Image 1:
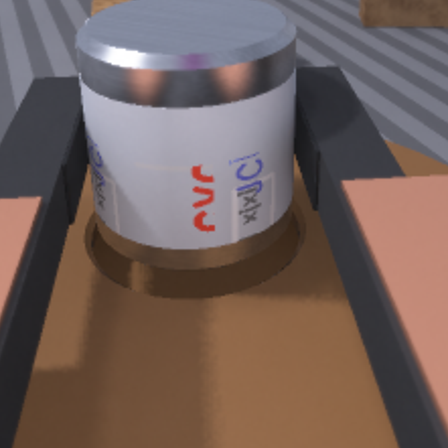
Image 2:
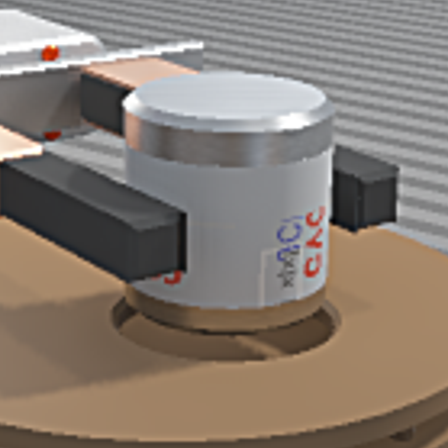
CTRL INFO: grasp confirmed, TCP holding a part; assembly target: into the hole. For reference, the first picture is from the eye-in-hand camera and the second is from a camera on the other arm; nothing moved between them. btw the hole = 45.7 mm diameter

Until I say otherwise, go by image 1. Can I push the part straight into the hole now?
Yes. It's lined up and straight, so push it straight in.
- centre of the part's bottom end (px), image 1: [195, 214]
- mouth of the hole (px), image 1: [196, 223]
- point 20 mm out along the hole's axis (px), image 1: [193, 143]
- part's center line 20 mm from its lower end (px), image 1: [191, 132]
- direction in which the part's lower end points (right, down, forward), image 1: [0.01, 0.92, 0.39]
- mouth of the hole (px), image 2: [225, 315]
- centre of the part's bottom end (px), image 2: [224, 301]
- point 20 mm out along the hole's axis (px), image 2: [228, 225]
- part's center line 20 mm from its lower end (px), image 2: [226, 210]
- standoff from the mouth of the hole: 3.0 mm
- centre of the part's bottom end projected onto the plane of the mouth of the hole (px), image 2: [223, 314]
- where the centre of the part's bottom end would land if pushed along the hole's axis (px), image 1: [196, 225]
